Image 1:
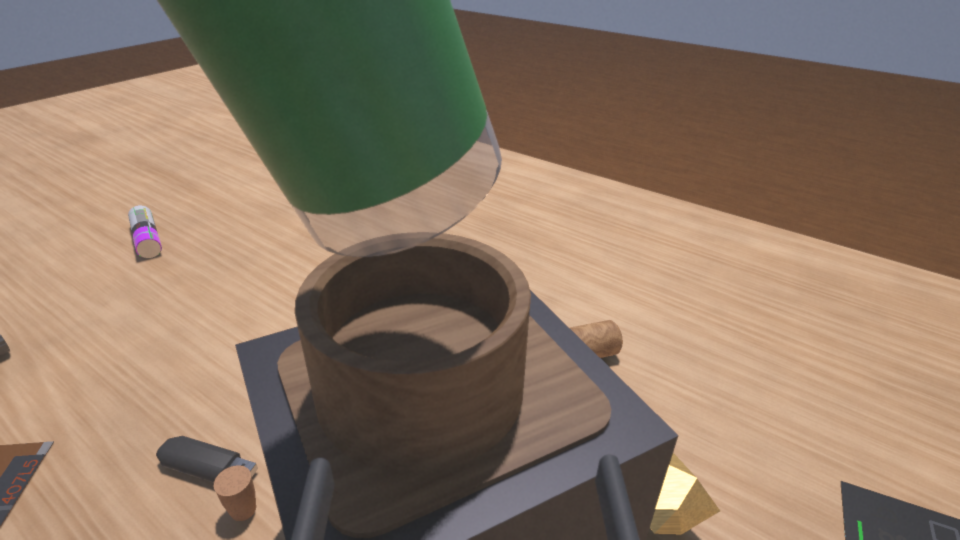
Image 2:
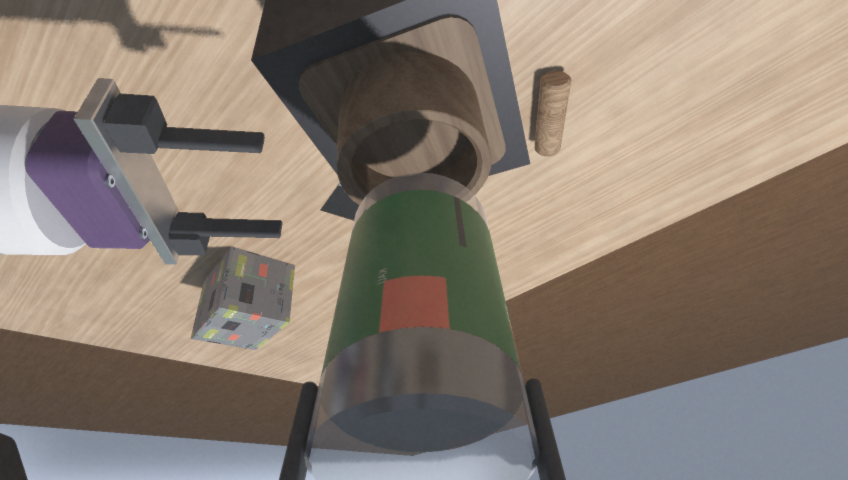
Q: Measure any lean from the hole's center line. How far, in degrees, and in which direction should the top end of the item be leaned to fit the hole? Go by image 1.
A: 19° to the right
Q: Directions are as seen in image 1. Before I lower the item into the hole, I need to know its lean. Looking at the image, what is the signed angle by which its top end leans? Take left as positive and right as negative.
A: 19°
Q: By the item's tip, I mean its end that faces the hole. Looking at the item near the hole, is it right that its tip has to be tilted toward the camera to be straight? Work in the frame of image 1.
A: Yes
